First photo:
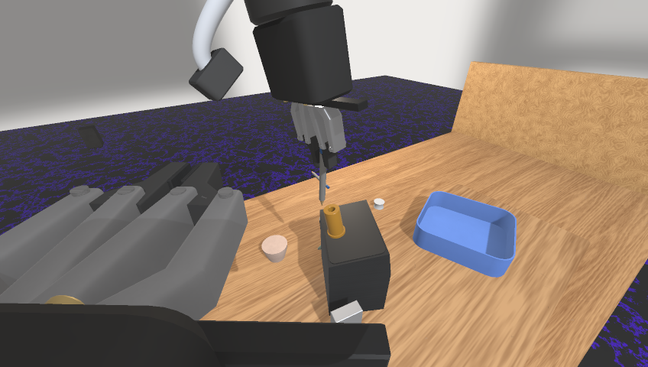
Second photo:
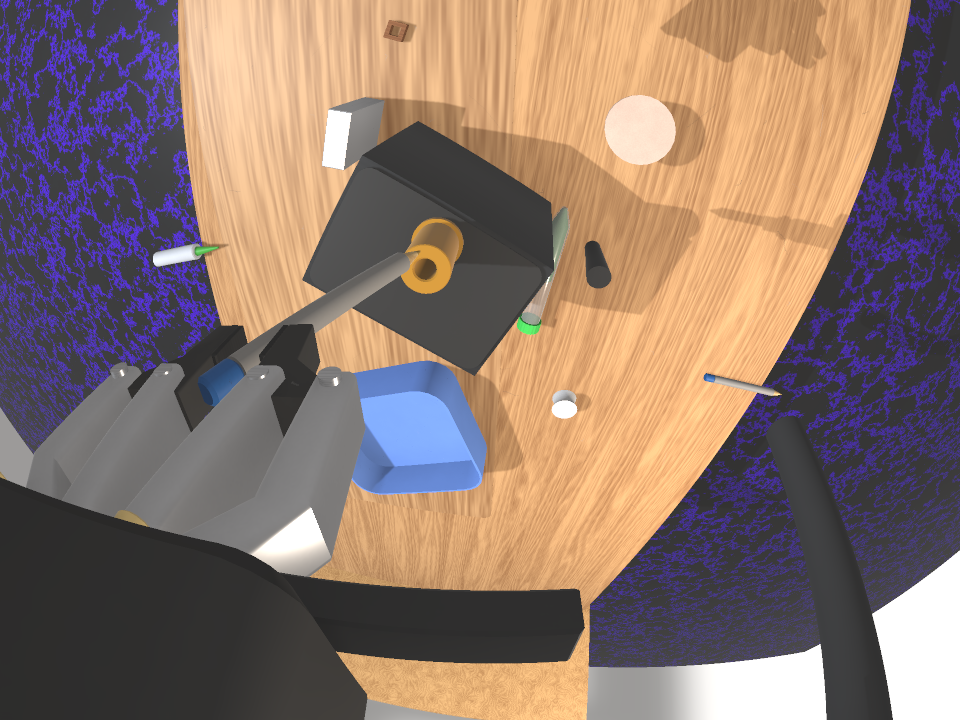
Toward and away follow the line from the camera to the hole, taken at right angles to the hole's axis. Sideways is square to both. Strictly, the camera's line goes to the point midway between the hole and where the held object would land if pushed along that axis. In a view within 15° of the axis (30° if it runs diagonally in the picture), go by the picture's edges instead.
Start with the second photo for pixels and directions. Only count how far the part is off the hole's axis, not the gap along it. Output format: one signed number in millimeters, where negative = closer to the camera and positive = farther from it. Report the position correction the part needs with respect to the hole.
11.5
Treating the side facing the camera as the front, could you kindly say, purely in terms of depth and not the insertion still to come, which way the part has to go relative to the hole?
Toward the back
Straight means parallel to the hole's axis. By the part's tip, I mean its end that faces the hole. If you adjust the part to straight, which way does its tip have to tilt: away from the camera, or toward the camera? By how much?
Away from the camera, 9 degrees
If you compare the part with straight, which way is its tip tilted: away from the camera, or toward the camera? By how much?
Toward the camera, 9 degrees
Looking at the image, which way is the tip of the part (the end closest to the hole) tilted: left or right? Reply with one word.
right
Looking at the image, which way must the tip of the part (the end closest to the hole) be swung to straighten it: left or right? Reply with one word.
left
